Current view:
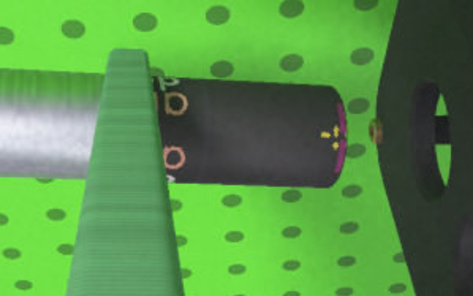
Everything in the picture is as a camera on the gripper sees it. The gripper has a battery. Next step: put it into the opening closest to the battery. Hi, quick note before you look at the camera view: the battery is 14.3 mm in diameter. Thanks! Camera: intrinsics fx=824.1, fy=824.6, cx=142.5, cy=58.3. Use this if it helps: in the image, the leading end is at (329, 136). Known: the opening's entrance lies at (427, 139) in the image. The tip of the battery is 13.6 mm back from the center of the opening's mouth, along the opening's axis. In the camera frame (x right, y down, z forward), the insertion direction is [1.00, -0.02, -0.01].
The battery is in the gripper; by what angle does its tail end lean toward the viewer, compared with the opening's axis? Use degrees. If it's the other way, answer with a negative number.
8.8
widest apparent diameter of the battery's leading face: 103 px
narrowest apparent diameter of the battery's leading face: 37 px
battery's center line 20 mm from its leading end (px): (188, 130)
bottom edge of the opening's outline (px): (430, 198)
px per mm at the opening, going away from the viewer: 2.4
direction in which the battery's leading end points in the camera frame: [0.99, 0.05, 0.14]
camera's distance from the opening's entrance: 12.2 cm
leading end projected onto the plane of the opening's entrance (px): (427, 135)
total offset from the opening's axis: 0.7 mm
